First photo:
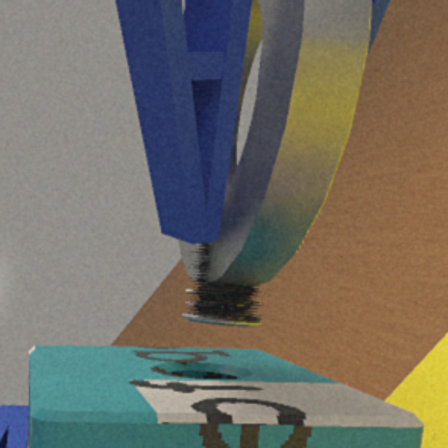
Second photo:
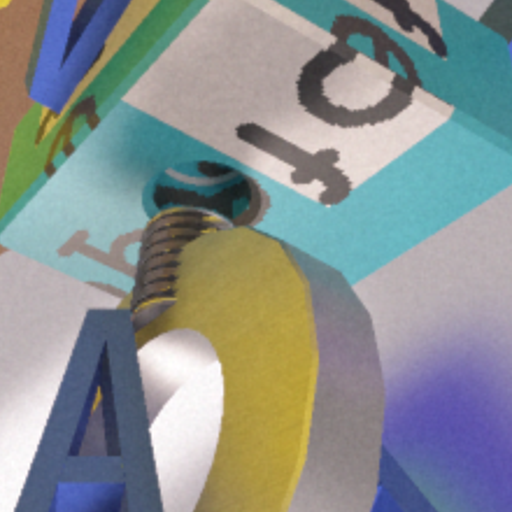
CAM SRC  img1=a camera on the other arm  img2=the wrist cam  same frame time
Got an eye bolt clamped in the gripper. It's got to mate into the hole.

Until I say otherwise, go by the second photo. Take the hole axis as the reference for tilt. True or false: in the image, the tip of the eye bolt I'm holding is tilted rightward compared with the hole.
True
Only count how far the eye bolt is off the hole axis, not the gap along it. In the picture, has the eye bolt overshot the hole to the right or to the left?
It has overshot to the left.
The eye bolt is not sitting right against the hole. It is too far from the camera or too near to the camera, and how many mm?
Too near to the camera, by 1.8 mm.
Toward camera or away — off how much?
1.8 mm toward the camera.
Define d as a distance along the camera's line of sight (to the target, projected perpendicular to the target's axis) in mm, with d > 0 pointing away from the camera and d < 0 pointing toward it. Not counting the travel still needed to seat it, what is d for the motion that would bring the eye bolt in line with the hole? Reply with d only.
1.8
